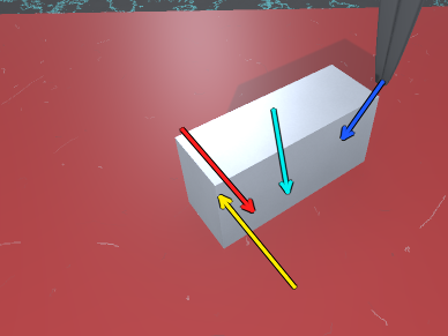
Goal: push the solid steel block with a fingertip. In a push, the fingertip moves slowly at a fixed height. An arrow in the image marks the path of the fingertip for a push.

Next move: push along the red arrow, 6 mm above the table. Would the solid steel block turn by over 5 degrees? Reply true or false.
true
